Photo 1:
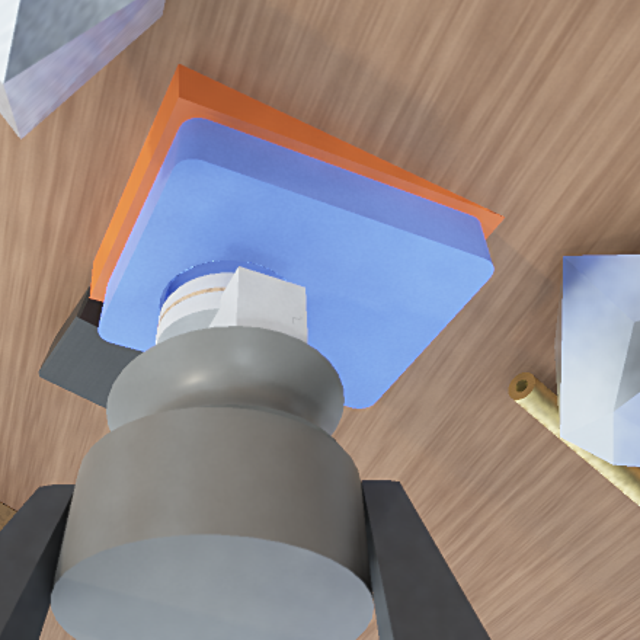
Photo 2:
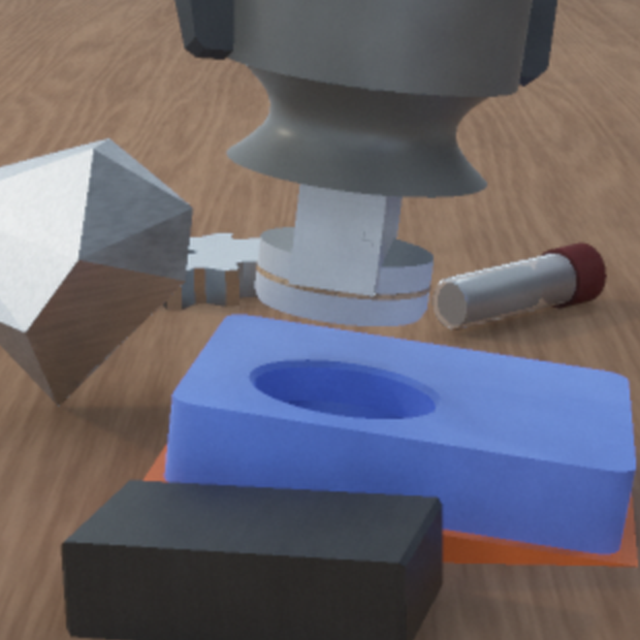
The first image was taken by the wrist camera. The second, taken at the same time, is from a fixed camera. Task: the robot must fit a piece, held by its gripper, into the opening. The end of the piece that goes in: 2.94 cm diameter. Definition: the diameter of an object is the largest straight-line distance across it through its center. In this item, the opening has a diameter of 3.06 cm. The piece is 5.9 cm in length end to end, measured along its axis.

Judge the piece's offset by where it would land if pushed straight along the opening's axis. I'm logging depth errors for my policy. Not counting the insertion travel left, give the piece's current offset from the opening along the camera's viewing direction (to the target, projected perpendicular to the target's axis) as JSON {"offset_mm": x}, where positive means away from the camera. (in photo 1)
{"offset_mm": -10.2}

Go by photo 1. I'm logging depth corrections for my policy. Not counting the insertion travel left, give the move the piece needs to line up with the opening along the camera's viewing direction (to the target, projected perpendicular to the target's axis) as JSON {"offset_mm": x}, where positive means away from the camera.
{"offset_mm": 10.2}
